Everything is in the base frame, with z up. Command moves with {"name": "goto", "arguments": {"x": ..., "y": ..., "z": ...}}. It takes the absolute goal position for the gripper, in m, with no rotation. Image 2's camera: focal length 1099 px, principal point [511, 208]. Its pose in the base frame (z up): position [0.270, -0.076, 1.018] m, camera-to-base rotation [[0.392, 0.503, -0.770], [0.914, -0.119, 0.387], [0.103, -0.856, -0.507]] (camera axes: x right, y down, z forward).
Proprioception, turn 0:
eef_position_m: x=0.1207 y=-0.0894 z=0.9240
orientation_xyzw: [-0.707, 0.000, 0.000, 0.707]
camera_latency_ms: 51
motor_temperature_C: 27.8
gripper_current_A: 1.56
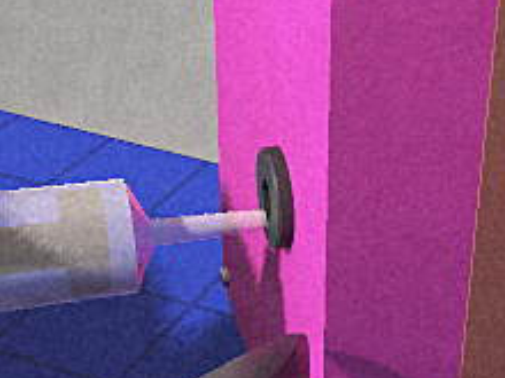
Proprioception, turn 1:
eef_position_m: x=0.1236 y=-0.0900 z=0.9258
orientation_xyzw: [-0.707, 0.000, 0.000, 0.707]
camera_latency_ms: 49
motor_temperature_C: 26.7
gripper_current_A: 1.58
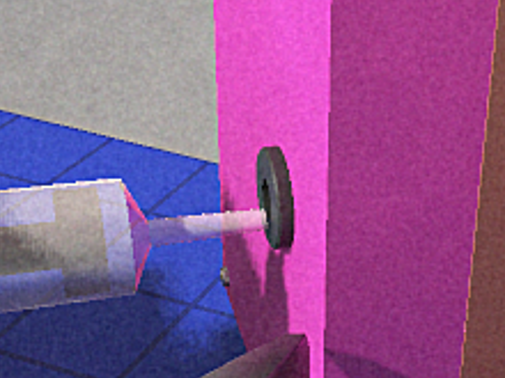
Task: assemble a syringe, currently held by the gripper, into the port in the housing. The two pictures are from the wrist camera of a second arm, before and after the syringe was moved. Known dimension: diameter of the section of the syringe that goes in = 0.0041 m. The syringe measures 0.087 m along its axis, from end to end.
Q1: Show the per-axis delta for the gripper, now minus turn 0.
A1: x=0.0029 y=-0.0006 z=0.0018
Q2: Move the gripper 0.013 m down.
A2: {"name": "goto", "arguments": {"x": 0.1236, "y": -0.0900, "z": 0.9128}}
